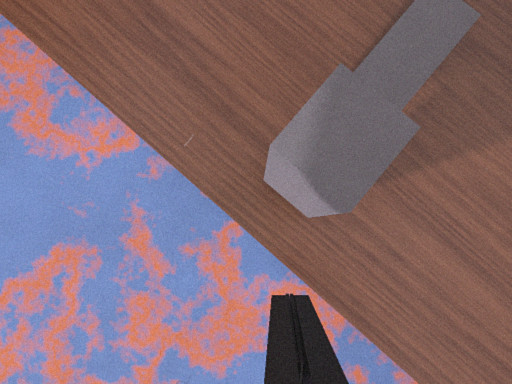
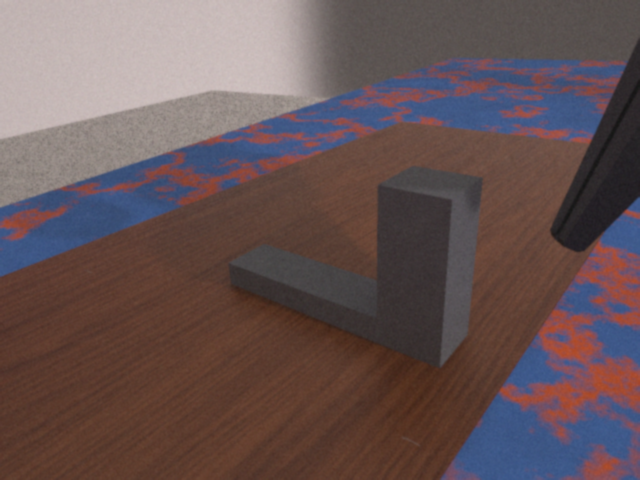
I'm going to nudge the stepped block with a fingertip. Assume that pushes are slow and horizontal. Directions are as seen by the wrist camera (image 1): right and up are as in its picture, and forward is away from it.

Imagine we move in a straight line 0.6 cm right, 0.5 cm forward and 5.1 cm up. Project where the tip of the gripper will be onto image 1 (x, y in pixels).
(306, 132)

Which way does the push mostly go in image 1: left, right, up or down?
up

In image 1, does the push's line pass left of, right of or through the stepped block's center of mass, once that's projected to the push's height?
Left of it

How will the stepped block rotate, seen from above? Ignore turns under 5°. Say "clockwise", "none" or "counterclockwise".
clockwise
